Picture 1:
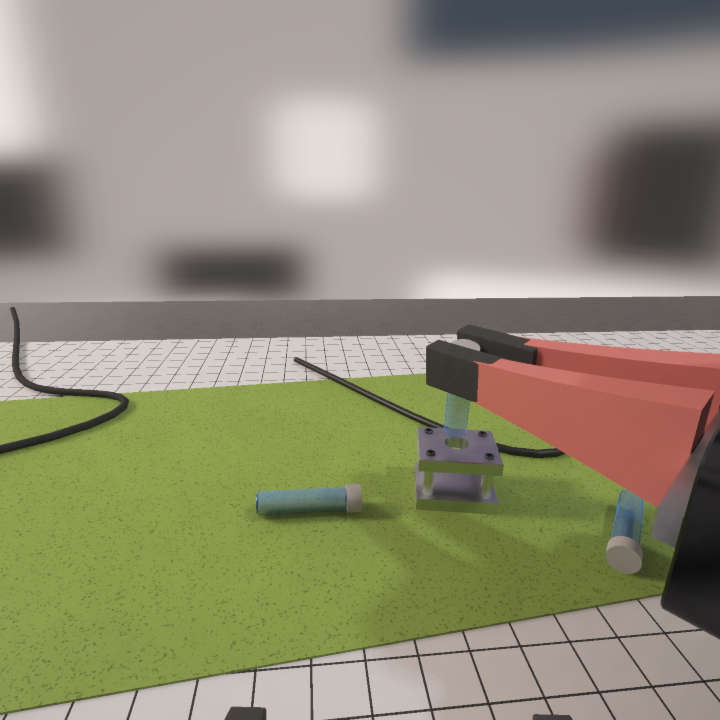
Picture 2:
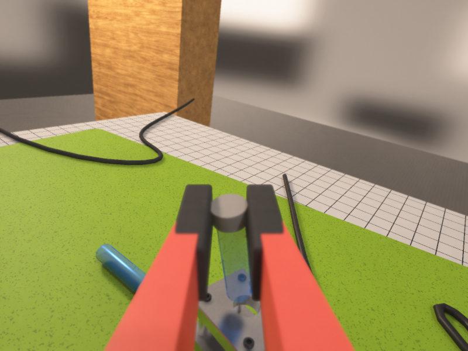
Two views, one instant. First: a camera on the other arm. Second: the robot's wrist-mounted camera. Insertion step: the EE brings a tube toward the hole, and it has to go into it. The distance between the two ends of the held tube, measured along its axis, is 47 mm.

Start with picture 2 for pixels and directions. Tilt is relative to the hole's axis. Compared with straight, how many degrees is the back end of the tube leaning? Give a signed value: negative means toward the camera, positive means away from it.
-11°
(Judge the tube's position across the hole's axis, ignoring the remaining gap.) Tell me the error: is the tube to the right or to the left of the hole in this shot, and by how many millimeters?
To the left, 4.2 millimeters
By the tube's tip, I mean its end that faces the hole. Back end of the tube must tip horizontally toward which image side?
Right
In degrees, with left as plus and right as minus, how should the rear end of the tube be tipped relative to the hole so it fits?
-10°
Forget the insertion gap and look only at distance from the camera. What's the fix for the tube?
Move it away from the camera.
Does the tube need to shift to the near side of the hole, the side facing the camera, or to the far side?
far
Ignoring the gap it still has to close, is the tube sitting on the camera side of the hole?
Yes
